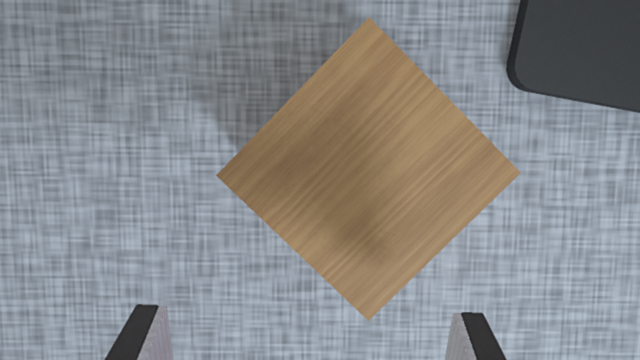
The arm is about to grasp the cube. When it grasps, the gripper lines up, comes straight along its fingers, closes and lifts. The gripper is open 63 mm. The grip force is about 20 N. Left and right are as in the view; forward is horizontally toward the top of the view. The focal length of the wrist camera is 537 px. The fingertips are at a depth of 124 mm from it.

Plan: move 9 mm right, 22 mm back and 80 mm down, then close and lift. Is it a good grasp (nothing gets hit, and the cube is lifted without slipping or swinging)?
No
